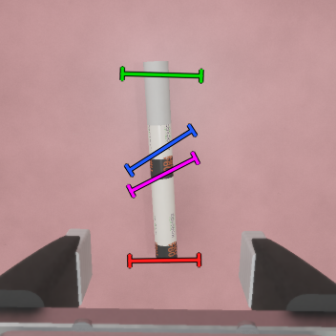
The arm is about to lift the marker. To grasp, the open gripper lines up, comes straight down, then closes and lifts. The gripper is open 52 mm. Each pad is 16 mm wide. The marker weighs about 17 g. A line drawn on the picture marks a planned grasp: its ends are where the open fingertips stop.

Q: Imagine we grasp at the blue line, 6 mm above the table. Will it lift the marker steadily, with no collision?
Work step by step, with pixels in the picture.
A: Open fingertips: (129, 170) and (192, 130)
Way in: clear.
The fingers overlap it by 10 mm from their tips.
Width at the pads: 27 mm
Once gripped, the pads press on it head-on.
Weight: about 17 g
Center of mass: (161, 166), 11 mm horizontally from the middle of where it's gripped
The pads can hold that.
Answer: Yes.
